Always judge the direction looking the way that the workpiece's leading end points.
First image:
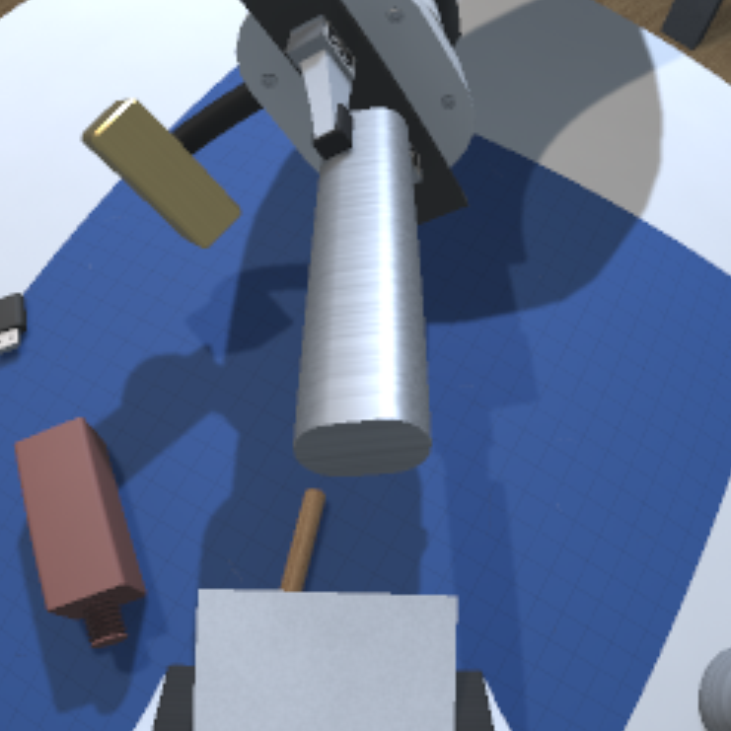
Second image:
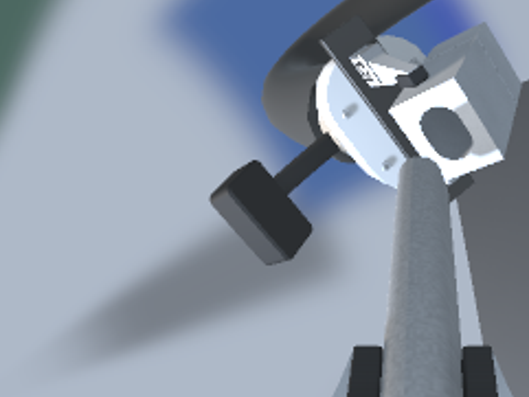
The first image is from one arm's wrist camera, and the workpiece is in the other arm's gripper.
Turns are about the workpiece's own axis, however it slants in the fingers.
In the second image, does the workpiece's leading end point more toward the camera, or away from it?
away
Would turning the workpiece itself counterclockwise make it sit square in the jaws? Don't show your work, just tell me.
no
